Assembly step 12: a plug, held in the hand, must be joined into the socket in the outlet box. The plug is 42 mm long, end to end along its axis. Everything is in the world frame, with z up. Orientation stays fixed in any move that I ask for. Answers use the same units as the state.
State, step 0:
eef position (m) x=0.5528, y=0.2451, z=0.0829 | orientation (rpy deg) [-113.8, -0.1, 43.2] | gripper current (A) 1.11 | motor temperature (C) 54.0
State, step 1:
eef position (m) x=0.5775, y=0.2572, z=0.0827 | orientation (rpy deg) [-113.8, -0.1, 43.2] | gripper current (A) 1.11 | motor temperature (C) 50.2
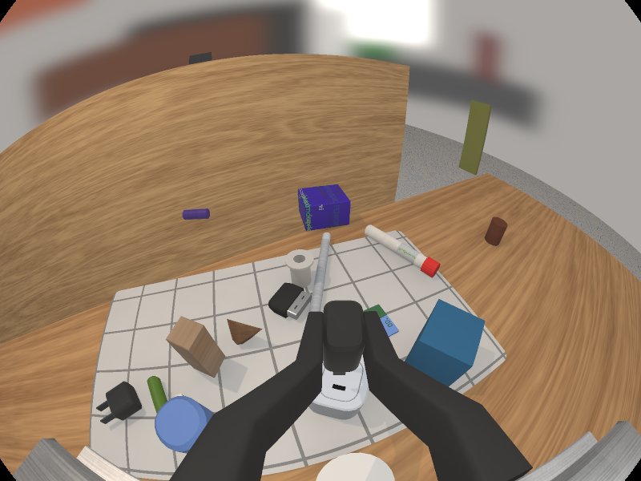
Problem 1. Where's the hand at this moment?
x=0.5775, y=0.2572, z=0.0827

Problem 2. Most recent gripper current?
1.11 A
